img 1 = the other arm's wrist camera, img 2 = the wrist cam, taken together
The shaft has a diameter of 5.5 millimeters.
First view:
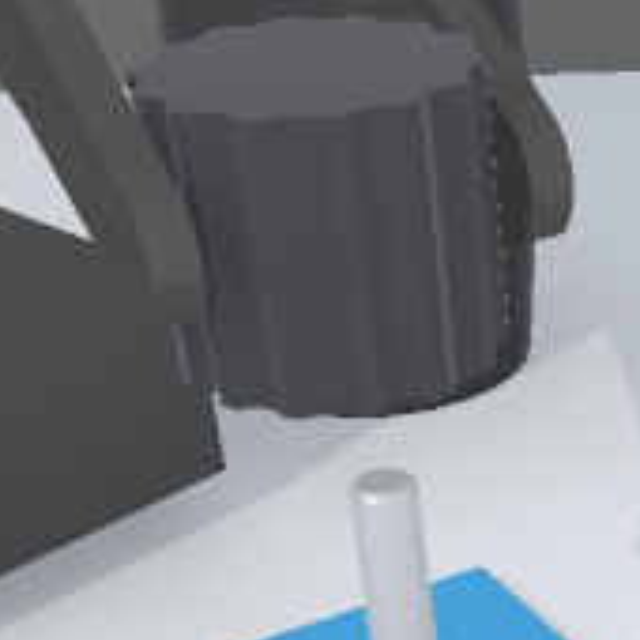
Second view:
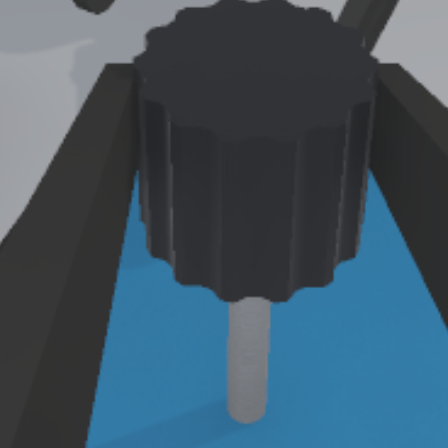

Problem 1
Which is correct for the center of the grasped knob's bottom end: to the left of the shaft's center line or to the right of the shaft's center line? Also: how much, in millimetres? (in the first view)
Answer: 1 mm left
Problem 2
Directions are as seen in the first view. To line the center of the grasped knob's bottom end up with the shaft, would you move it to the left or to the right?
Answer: Right
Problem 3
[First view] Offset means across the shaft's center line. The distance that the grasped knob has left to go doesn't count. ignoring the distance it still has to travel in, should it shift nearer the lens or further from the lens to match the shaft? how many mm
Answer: nearer the lens, 5 mm
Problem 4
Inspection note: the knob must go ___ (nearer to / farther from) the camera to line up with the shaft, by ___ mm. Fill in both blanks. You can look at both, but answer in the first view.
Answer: Nearer to, 5 mm
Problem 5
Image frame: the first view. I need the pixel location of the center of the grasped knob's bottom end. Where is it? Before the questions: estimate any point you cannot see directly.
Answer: x=345, y=346
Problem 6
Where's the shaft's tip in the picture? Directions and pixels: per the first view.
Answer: x=382, y=481
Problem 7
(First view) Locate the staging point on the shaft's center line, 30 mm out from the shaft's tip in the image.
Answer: x=332, y=106
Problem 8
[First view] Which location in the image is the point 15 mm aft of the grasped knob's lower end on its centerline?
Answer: x=320, y=160
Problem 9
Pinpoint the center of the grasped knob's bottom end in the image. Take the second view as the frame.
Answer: x=251, y=217
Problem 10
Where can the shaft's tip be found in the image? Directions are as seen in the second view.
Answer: x=251, y=240
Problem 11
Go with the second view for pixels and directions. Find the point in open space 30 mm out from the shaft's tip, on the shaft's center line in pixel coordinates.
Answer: x=258, y=44
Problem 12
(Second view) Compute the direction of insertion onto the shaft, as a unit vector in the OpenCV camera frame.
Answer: [0.00, 0.84, 0.54]
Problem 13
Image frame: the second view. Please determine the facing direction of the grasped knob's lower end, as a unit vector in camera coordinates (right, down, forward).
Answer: [0.00, 0.84, 0.54]
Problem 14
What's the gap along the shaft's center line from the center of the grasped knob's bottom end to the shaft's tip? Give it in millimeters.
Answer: 9 mm
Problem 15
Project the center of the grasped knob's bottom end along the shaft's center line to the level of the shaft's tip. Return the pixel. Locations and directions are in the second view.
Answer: x=249, y=274
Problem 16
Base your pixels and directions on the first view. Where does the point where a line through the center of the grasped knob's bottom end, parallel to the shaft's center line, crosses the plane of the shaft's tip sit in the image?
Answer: x=360, y=452
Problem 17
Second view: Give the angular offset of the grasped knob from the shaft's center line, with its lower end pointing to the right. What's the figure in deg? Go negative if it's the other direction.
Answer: 0
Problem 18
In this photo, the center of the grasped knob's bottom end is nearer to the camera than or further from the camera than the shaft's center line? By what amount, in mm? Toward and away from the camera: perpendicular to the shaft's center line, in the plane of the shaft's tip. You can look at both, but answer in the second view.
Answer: 6 mm nearer
